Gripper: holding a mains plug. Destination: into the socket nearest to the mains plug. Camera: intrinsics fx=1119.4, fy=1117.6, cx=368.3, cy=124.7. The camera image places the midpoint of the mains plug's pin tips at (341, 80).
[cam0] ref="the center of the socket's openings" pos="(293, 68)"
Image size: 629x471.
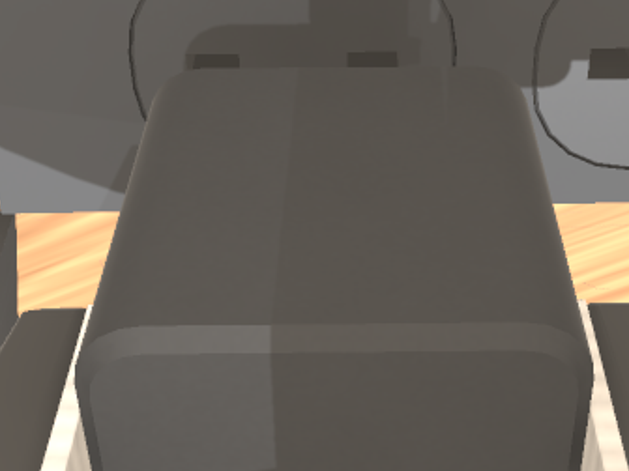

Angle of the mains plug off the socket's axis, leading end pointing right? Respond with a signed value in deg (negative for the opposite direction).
+1
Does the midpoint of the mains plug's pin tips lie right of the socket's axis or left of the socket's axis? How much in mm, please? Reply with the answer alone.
right, 6.5 mm
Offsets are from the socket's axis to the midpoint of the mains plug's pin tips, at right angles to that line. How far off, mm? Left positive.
-6.5 mm
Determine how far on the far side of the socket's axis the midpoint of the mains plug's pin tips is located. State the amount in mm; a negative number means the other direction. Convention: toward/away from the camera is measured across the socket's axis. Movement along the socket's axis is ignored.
-2.0
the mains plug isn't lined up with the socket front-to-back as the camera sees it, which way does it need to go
back, away from the camera
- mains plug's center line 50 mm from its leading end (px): (337, 345)
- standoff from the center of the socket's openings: 6.2 mm
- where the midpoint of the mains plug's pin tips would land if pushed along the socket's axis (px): (341, 57)
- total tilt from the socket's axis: 1°
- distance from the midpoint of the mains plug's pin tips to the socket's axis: 6.8 mm
